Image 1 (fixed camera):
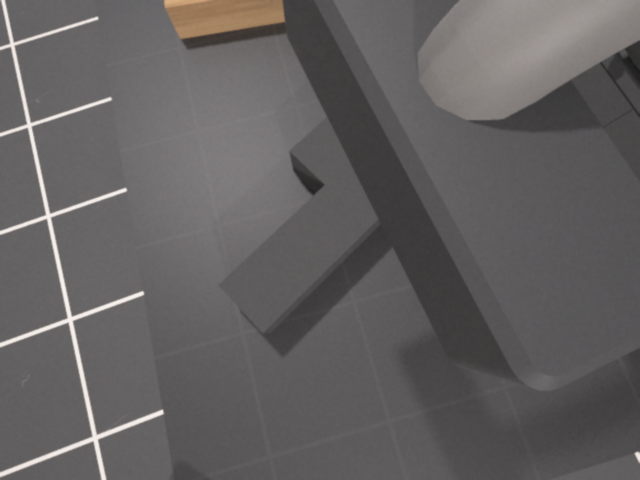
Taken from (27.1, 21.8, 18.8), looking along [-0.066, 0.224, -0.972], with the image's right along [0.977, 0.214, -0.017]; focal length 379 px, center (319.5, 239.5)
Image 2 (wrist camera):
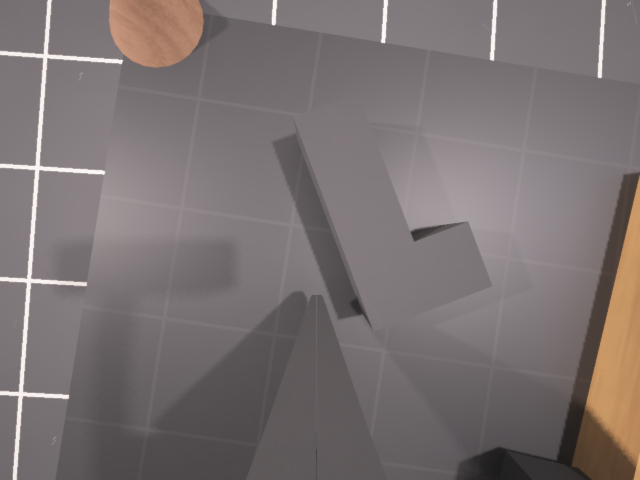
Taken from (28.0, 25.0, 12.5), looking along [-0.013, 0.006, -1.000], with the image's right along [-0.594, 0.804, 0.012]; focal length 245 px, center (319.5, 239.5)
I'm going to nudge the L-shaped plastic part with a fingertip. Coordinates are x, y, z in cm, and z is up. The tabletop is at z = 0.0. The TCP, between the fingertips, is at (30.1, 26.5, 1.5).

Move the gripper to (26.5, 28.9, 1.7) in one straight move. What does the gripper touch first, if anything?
The L-shaped plastic part
